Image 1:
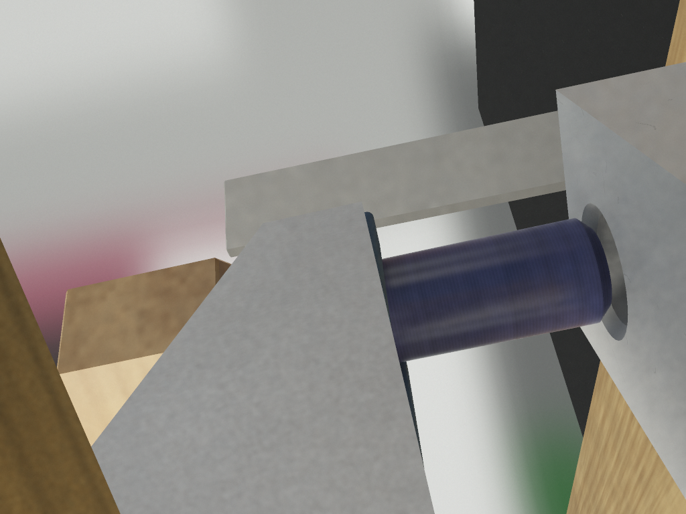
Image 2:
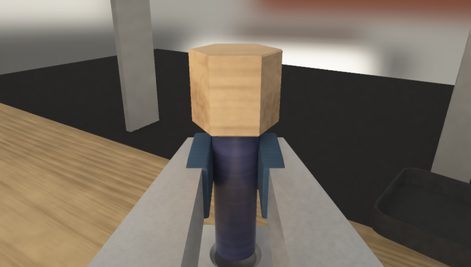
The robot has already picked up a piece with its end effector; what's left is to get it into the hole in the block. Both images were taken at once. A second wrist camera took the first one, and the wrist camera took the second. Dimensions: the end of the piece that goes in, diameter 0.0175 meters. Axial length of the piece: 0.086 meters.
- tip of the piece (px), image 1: (597, 267)
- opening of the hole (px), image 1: (602, 271)
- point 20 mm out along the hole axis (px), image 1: (478, 295)
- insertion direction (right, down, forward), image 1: [0.98, -0.19, -0.08]
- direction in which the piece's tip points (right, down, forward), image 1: [0.97, -0.21, -0.09]
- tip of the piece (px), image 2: (235, 249)
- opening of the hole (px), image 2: (235, 253)
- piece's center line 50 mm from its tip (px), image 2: (235, 145)
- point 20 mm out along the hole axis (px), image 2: (236, 214)
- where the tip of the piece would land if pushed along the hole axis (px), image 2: (235, 250)
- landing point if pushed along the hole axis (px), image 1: (599, 267)
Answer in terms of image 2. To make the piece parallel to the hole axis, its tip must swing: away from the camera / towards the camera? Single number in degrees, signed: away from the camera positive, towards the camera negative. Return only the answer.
-0.1
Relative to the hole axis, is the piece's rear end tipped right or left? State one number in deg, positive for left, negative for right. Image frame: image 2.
0.8
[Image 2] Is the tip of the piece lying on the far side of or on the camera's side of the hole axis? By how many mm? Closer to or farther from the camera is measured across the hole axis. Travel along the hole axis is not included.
far side, 1.8 mm
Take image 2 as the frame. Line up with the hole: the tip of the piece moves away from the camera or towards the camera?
towards
